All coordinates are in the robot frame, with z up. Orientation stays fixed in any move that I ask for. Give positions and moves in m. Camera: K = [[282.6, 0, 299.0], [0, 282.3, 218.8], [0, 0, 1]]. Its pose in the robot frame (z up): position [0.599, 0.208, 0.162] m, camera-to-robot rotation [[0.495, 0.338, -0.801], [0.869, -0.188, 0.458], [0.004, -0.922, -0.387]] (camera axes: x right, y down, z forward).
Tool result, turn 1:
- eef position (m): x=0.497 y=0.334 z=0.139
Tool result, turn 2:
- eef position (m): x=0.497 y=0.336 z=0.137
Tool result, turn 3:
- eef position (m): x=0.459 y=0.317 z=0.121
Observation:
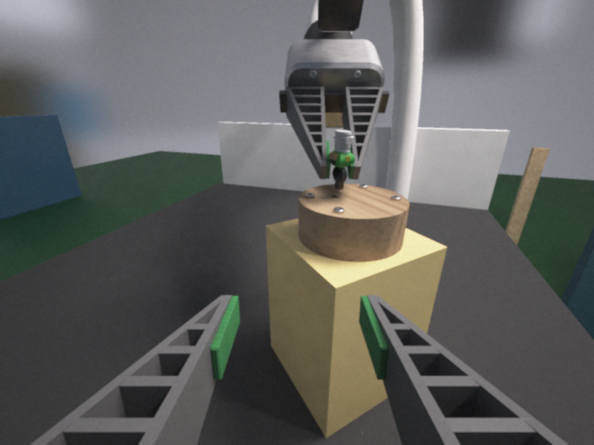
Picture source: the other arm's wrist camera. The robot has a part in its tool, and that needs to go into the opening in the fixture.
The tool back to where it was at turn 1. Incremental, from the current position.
x=0.038 y=0.017 z=0.018
